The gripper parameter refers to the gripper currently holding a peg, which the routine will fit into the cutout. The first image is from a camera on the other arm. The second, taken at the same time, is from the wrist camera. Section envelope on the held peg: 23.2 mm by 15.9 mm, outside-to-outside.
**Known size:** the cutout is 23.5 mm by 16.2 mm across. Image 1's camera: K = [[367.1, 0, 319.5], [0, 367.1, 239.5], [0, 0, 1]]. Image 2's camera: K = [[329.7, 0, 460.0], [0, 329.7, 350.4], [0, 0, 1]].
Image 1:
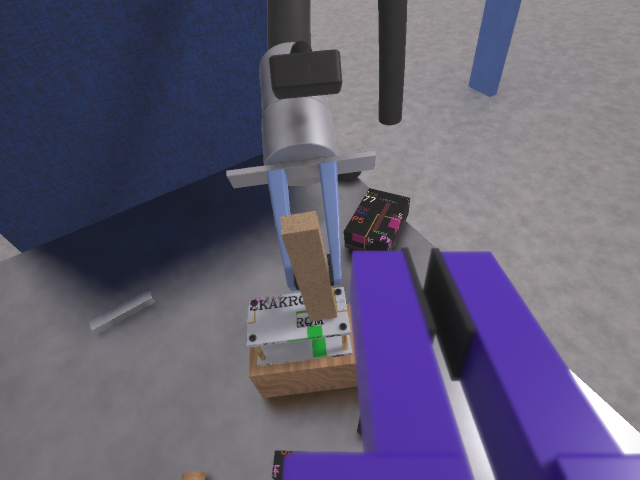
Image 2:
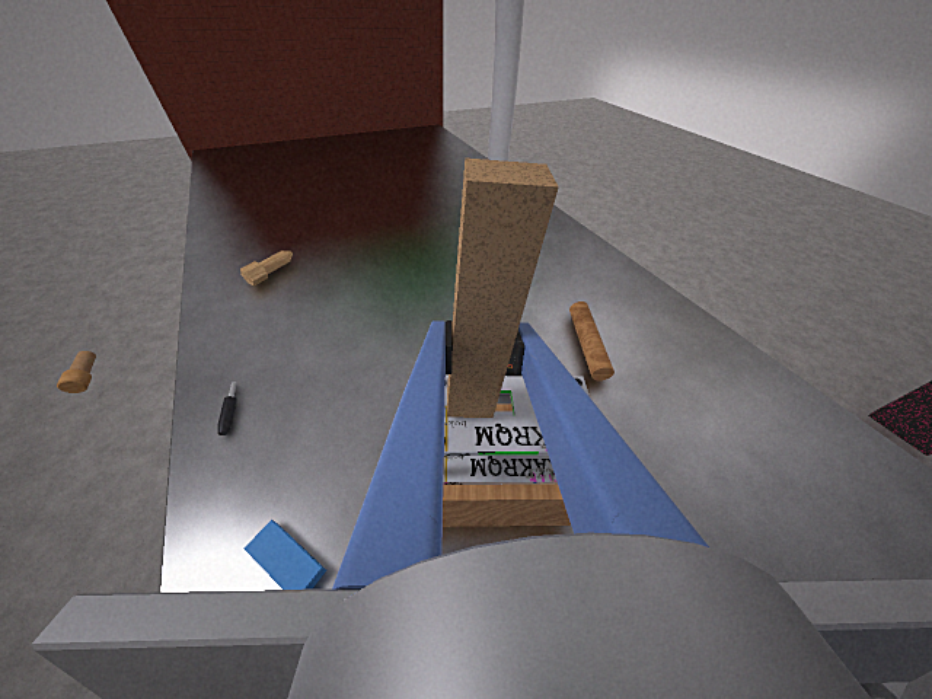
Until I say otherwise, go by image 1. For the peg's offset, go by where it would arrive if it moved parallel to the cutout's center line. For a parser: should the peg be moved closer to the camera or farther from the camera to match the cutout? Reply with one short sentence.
It should be moved closer to the camera.
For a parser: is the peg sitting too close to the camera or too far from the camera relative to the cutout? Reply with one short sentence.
It is too far from the camera.
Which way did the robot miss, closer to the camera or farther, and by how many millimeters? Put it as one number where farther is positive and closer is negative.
+1.8 mm
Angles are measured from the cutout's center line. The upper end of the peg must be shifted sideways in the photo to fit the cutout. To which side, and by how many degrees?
Right, 2°
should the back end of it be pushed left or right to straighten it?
right
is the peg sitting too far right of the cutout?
yes
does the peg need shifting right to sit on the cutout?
no
